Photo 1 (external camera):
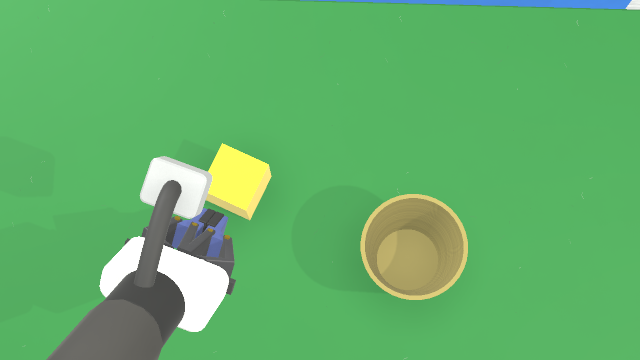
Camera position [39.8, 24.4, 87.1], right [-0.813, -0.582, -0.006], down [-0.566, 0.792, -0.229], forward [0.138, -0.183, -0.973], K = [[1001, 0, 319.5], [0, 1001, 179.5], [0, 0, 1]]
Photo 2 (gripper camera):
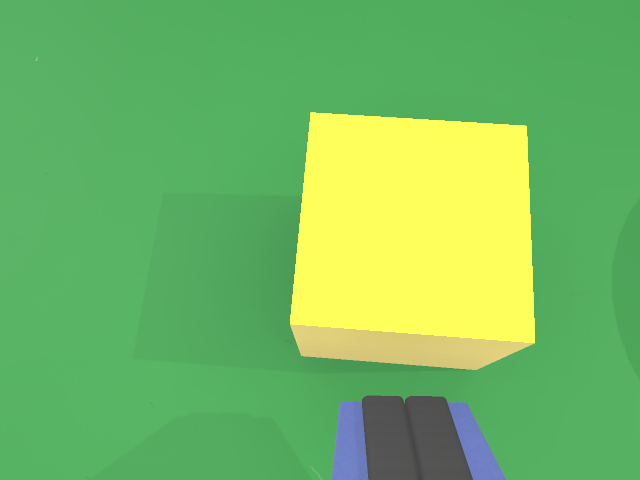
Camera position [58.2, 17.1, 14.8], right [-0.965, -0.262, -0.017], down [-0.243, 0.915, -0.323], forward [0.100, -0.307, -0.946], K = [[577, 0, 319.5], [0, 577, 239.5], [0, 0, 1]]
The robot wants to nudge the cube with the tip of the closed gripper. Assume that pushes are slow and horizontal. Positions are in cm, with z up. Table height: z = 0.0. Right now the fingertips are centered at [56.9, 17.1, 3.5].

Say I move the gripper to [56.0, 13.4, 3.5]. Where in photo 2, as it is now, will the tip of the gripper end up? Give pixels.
[480, 279]

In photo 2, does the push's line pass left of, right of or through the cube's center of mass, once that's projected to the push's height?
Right of it

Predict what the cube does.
It slides, and turns counterclockwise by about 25° (seen from above).
